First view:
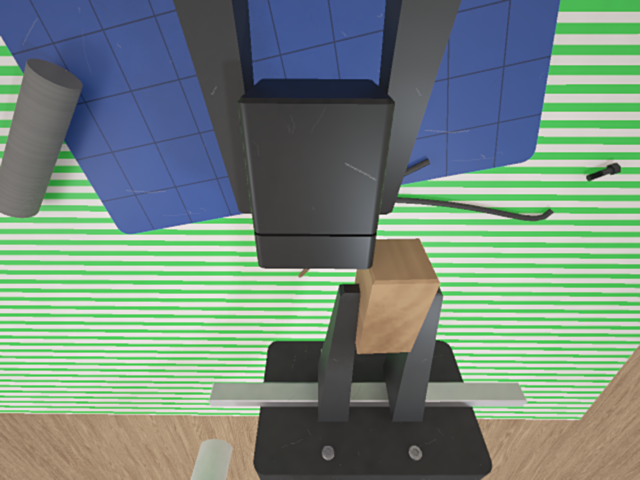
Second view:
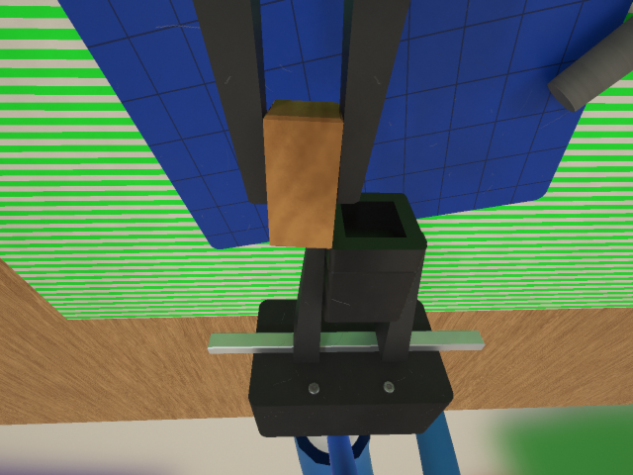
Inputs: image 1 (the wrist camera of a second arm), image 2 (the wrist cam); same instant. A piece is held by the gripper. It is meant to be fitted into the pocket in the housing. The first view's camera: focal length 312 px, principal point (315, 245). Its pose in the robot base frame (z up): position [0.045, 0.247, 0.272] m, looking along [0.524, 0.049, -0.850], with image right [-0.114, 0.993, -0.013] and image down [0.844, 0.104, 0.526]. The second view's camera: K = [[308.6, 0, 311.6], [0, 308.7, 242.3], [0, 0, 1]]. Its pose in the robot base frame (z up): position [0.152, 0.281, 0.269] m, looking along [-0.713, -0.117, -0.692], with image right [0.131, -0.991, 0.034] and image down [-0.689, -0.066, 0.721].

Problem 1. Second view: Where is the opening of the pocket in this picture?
(371, 218)

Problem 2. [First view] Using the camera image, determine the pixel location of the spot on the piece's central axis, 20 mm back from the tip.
(385, 304)

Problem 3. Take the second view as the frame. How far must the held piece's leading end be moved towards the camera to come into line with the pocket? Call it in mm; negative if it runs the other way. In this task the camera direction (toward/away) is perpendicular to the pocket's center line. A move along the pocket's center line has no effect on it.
-11.2

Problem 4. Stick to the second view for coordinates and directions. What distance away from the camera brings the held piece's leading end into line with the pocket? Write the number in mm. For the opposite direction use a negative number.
11.2

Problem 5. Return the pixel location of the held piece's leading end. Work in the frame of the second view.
(302, 231)

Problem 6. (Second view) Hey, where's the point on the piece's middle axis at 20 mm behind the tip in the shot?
(303, 167)

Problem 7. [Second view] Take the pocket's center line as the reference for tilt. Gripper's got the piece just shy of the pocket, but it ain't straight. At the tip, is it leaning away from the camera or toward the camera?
Toward

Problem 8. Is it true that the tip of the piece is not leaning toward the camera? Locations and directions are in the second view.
No

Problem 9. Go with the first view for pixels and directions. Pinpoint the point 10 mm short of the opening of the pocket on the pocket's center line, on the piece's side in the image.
(315, 264)

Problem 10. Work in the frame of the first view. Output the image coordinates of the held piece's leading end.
(398, 257)

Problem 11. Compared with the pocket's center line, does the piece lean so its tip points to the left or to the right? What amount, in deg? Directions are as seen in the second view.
0 deg

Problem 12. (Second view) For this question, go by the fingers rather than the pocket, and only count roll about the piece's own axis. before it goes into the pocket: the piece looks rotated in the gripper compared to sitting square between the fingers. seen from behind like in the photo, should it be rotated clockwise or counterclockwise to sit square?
counterclockwise

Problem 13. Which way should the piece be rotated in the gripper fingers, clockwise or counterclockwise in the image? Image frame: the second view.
Counterclockwise

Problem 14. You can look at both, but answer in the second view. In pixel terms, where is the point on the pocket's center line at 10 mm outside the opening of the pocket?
(376, 191)

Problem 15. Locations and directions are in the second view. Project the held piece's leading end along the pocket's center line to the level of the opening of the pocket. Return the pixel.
(302, 234)

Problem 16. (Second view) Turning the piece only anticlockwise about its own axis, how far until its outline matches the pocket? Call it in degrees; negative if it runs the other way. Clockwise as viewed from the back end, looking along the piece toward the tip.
3

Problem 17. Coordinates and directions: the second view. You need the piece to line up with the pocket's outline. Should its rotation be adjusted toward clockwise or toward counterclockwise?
It should be adjusted toward counterclockwise.

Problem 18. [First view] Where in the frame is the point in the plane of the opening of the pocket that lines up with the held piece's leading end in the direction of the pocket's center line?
(399, 254)

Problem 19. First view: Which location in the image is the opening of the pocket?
(315, 237)

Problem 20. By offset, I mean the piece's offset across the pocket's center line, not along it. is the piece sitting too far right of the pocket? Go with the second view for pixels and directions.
no

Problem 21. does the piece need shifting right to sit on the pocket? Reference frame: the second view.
yes
